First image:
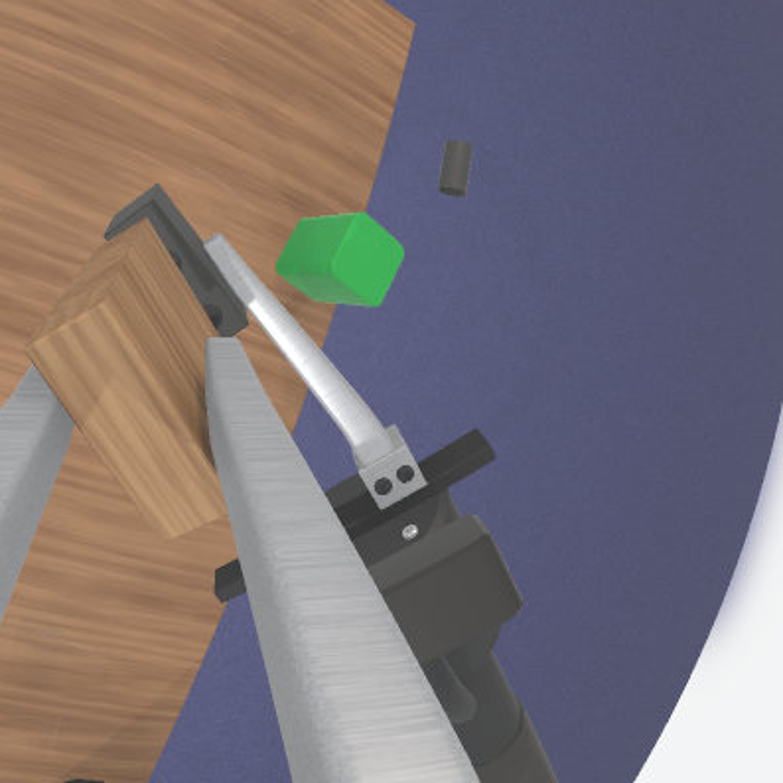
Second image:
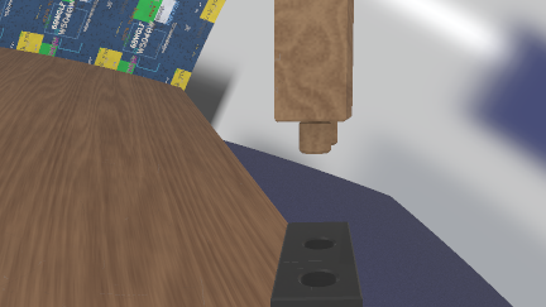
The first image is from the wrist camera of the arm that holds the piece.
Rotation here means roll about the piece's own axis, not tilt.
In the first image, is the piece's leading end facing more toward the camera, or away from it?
away
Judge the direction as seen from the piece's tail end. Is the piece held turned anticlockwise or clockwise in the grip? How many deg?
anticlockwise, 30 deg
